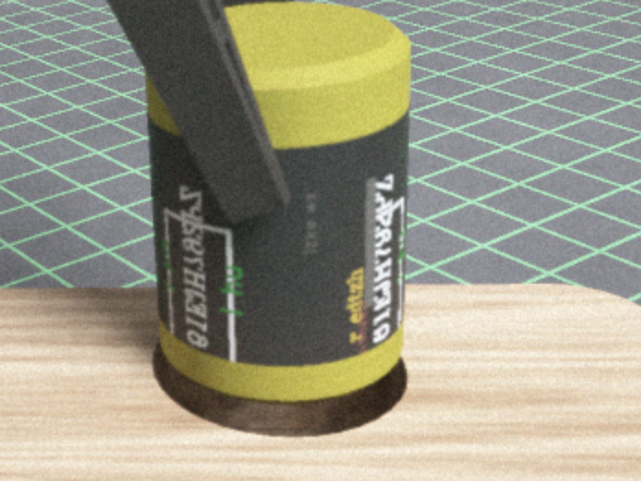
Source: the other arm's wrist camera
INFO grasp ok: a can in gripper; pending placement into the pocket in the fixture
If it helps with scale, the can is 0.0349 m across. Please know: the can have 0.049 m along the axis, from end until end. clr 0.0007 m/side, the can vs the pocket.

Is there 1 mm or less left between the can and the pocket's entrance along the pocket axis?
yes
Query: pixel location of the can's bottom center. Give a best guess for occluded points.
[278, 347]
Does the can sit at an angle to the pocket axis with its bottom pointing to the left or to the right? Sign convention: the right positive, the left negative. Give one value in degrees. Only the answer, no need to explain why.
2
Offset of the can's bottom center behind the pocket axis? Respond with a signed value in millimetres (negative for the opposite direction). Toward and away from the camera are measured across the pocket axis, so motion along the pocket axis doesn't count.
3.7
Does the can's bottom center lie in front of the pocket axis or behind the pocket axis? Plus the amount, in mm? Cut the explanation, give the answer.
3.7 mm behind
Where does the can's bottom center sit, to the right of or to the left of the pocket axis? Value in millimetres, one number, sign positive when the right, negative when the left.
0.2
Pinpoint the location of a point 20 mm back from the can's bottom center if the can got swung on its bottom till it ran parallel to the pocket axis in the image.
[282, 226]
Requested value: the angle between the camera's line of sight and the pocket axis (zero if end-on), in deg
58
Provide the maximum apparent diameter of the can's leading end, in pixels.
213
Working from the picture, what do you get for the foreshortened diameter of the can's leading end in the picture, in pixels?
106
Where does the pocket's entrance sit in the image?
[276, 364]
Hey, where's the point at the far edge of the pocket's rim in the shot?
[278, 304]
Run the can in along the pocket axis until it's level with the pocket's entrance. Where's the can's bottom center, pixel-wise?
[278, 351]
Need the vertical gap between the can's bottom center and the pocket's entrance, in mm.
0.7
